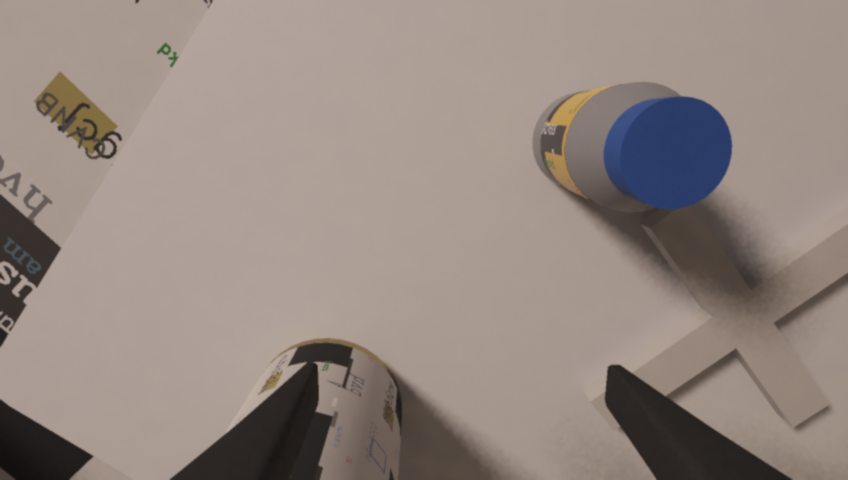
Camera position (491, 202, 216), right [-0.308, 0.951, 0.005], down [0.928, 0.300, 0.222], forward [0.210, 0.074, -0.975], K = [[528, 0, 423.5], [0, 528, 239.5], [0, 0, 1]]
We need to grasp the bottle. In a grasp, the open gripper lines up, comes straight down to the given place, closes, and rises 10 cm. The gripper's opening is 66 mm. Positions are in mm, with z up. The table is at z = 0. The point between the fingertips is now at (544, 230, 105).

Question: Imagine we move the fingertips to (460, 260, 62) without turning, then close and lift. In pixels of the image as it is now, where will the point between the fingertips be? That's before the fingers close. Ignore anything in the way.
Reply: (650, 77)

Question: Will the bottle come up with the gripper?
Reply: No.
